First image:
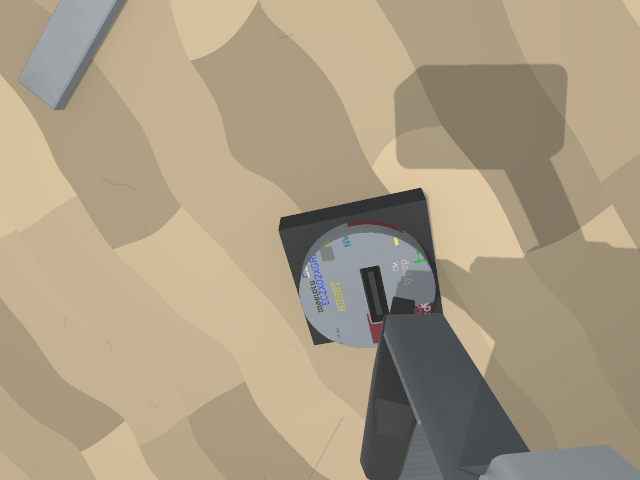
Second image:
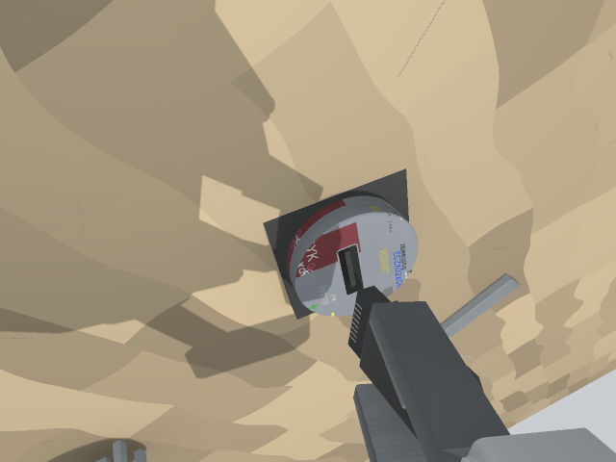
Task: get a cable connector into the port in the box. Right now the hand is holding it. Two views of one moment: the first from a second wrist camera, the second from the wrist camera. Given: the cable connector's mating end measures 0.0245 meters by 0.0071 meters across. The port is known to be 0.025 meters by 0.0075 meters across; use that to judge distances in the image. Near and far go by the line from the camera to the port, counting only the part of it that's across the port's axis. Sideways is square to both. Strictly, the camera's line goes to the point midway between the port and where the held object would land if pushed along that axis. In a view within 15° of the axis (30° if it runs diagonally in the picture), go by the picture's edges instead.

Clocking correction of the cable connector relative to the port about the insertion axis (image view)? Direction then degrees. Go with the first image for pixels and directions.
CCW 19 deg
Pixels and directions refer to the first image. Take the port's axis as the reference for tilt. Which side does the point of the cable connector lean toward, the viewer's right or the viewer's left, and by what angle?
The viewer's right, 10°
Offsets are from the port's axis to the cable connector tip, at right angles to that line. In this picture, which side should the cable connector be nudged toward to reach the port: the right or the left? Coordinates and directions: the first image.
It should be nudged toward the left.
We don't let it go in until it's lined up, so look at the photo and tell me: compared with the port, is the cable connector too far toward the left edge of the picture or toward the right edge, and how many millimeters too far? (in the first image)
Toward the right edge, 5.9 mm
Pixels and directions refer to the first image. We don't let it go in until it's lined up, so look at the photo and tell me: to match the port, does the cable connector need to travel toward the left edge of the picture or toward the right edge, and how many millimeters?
Toward the left edge, 5.9 mm
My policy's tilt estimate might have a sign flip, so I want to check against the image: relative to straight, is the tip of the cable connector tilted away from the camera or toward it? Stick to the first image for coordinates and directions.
The tip is tilted toward the camera.
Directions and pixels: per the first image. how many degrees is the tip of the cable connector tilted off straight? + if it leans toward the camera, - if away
+2°
